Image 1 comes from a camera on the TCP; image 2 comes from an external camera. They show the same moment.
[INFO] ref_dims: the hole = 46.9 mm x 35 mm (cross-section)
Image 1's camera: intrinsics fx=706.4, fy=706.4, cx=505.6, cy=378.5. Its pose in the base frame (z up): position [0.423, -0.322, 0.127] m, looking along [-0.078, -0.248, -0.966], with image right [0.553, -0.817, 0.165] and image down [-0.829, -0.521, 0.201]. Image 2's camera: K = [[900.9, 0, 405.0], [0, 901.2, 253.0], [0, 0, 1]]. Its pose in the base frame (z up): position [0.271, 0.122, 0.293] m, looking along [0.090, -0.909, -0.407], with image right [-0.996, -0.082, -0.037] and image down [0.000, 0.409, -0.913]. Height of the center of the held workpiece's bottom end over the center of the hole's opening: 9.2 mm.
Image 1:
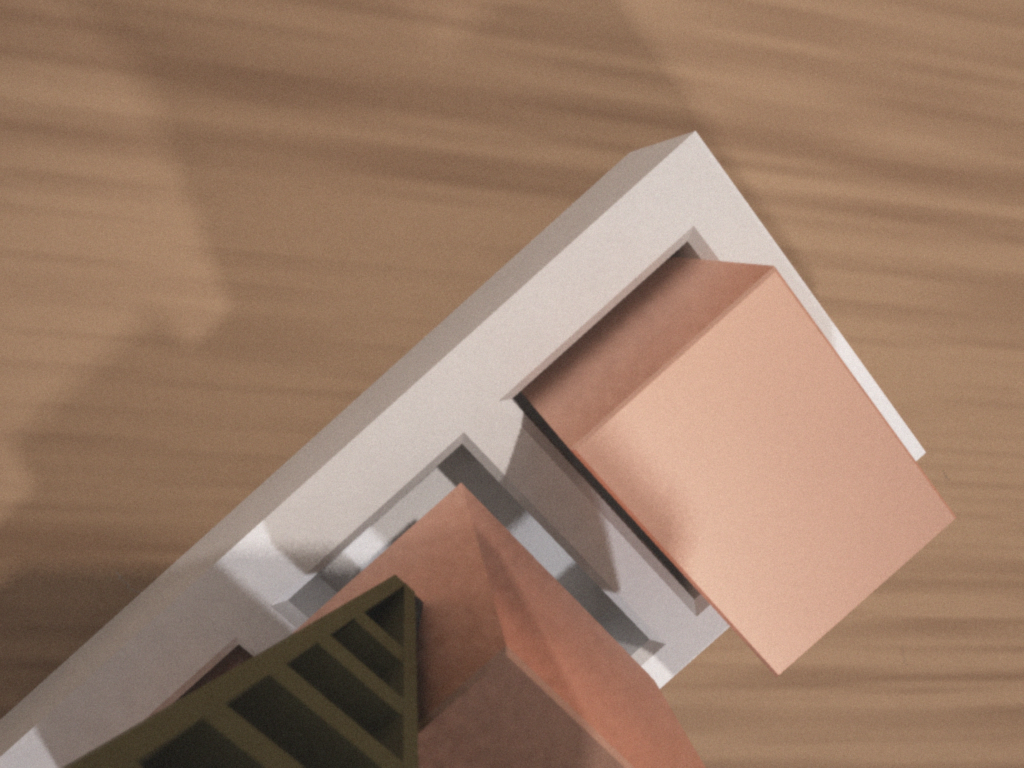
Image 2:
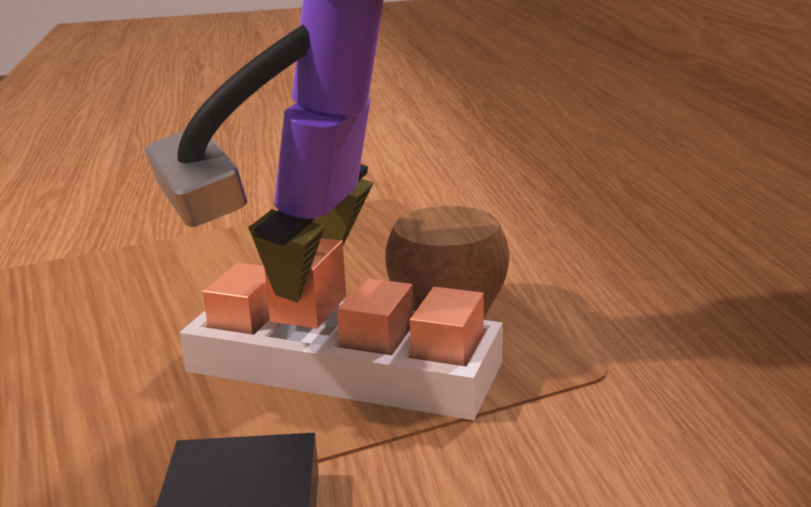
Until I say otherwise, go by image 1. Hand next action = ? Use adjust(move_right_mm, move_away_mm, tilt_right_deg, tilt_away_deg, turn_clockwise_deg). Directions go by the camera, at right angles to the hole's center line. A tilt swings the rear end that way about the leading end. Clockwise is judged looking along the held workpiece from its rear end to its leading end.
adjust(1.0, 0.7, 0, 0, 0)
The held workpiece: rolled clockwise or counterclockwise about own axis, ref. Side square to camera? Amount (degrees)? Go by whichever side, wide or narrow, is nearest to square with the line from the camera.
Counterclockwise, 31.0°
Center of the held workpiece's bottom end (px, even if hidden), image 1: (479, 658)
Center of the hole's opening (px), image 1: (479, 626)
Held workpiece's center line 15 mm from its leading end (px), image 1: (494, 730)
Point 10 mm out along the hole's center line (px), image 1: (488, 664)
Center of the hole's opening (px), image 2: (310, 321)
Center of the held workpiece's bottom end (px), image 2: (309, 309)
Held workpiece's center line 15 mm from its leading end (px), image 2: (307, 287)
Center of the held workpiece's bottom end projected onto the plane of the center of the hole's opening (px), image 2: (310, 322)
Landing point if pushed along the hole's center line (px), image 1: (472, 623)
